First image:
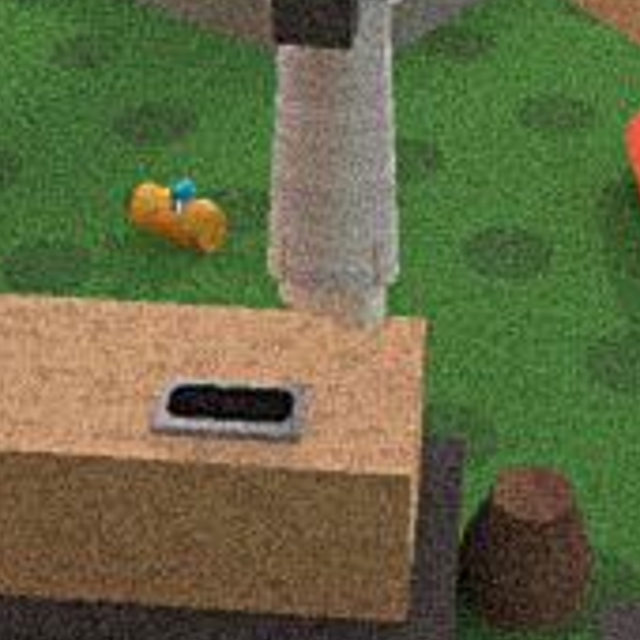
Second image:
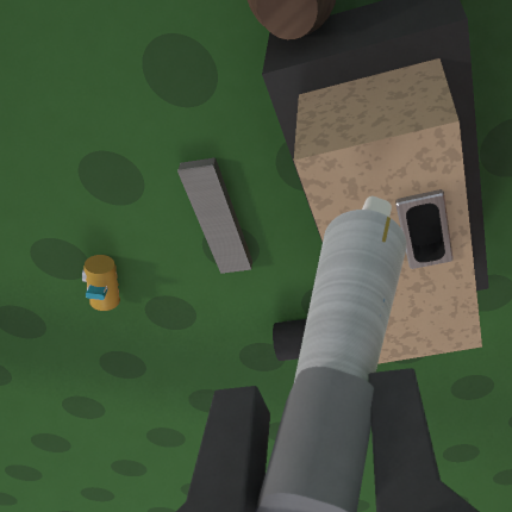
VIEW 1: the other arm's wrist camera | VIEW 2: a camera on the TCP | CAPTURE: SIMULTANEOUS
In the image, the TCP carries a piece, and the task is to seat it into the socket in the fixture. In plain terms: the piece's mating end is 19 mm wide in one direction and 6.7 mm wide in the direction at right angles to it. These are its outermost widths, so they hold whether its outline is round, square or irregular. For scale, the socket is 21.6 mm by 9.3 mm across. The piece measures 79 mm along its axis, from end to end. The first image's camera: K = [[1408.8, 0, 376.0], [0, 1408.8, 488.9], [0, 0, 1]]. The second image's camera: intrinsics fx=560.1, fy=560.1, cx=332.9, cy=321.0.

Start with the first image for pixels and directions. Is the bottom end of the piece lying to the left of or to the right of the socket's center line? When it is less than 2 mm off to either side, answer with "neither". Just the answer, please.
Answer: right
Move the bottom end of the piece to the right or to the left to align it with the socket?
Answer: left
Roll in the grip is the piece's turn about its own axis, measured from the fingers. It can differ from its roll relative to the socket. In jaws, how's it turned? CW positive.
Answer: +26°
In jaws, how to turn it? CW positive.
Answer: -26°
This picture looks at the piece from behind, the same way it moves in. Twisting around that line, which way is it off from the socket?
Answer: Clockwise.
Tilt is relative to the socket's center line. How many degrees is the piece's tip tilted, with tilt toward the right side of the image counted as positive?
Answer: -2°
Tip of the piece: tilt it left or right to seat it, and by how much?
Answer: Right by 2°
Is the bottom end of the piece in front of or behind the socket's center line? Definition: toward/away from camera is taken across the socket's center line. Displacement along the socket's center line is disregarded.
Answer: behind
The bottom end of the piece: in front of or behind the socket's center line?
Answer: behind
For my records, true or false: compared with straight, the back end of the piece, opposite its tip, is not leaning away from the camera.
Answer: False
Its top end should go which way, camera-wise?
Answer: Toward the camera.
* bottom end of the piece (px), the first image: (332, 310)
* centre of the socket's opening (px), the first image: (230, 403)
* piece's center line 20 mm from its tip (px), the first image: (333, 199)
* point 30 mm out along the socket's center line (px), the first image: (218, 256)
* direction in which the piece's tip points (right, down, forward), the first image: [-0.02, 0.85, 0.53]
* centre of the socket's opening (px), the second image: (426, 234)
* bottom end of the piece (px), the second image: (369, 224)
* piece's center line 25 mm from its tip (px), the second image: (353, 294)
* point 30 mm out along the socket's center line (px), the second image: (439, 309)
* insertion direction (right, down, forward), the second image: [0.00, -0.74, 0.67]
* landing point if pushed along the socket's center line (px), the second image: (367, 200)
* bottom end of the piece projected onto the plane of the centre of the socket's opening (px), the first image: (333, 358)
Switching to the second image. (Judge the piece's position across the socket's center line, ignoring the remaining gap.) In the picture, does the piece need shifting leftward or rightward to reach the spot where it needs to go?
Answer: It needs shifting rightward.
